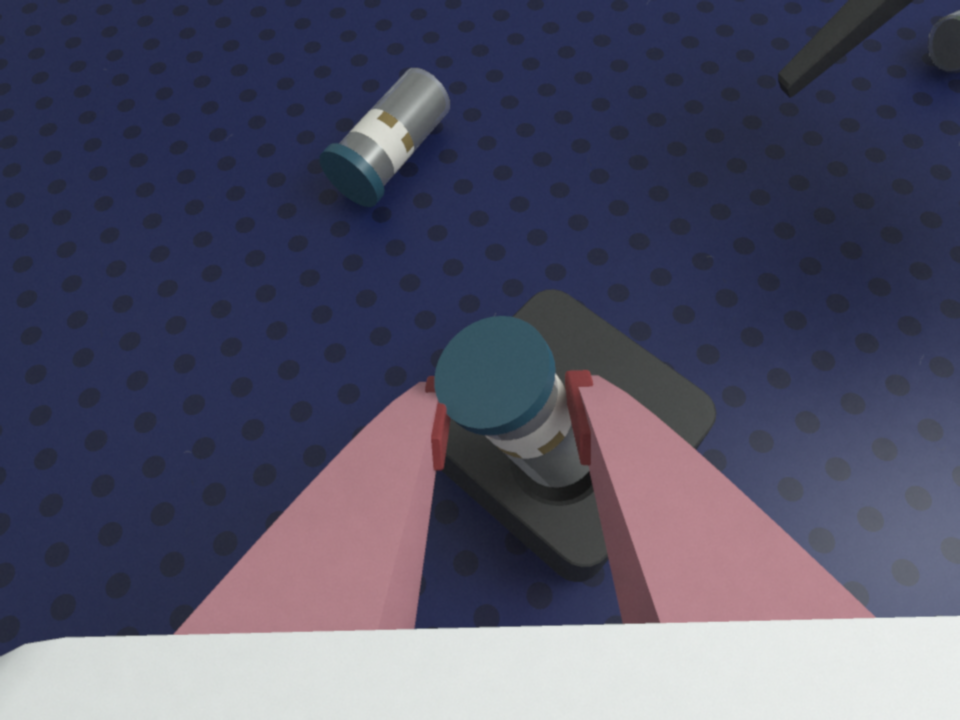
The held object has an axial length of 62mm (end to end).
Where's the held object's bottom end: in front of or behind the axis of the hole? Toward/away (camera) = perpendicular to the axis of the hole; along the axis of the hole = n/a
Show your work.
Bottom at [558, 449], hole at [557, 458]
Gap along the axis ≈ 5.4 mm
Pushed straight in, it lands at [558, 454]
Its miss has a component of 4.0 px away from the viewer
Scale that way ≈ 2.86 px/mm
Offset = 4.0 / 2.86 = 1.4 mm
=> Behind
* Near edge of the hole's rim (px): [551, 499]
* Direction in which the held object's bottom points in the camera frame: [0.37, 0.43, 0.82]
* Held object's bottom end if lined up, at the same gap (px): [558, 453]
